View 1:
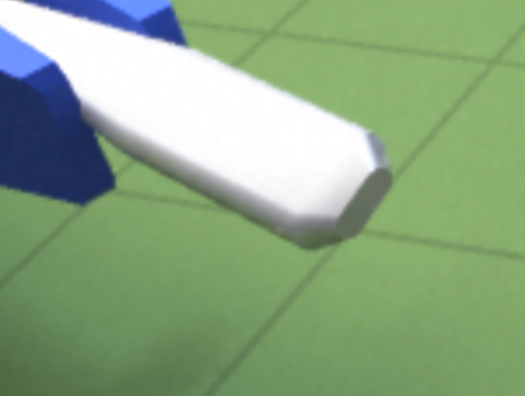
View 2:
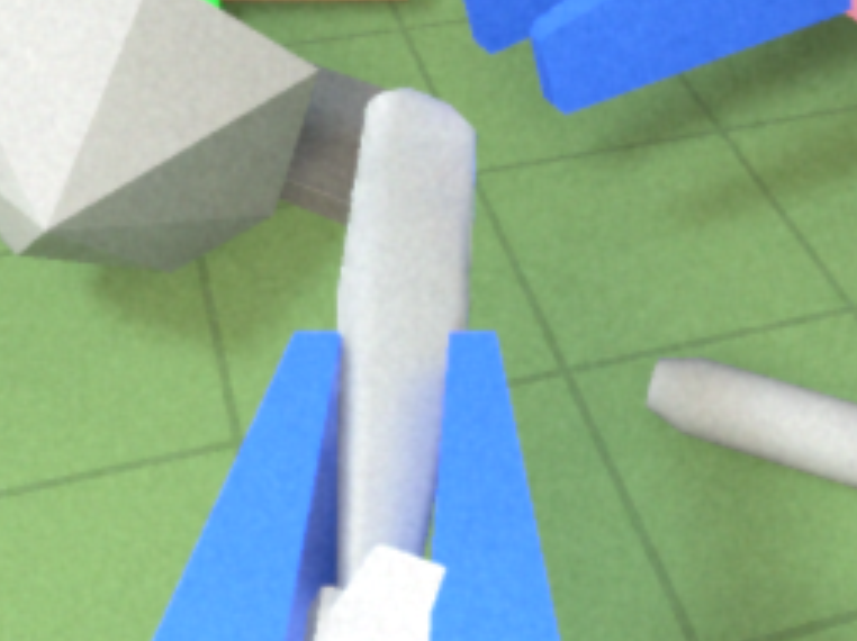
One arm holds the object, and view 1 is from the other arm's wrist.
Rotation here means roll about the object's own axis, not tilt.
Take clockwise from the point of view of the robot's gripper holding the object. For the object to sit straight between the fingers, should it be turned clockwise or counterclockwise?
Counterclockwise
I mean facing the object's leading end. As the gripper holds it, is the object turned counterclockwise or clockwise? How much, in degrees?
Counterclockwise, 28.0°
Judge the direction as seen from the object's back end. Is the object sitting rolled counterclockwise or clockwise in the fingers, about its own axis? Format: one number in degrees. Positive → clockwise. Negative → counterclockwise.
28.0
